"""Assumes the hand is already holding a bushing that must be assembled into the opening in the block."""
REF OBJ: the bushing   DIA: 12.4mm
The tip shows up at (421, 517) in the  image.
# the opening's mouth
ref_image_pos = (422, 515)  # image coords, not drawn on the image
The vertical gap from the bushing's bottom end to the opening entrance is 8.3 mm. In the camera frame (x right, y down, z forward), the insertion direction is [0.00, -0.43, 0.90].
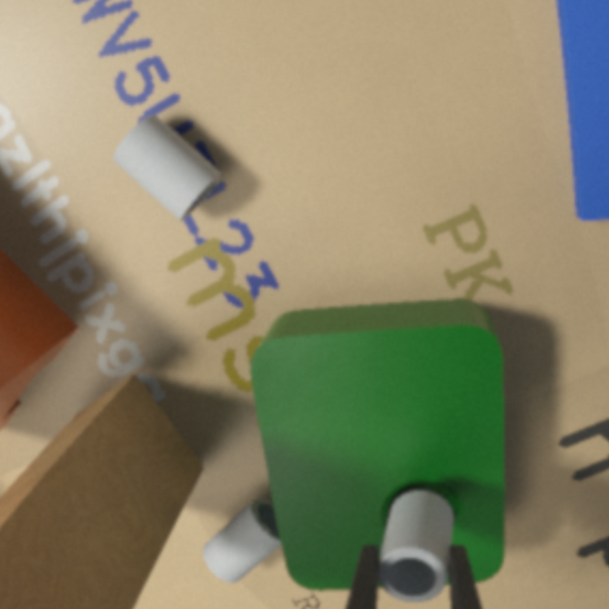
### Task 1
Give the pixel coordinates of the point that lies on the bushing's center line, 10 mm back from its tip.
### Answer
(416, 547)
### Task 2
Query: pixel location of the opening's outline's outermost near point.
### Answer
(422, 485)
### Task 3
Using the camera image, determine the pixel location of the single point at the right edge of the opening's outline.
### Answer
(457, 514)
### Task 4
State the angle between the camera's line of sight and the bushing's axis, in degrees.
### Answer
34
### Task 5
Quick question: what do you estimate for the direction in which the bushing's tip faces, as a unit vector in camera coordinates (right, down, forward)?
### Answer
[0.10, -0.43, 0.89]
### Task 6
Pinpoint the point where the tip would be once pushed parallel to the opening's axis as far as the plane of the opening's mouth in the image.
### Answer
(421, 496)
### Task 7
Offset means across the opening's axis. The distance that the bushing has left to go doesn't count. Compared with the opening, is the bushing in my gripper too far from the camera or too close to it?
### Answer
It's too close to the camera.
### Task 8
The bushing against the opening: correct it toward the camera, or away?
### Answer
away
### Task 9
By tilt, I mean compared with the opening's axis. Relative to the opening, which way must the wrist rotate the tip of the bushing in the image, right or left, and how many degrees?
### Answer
Left, 6 degrees
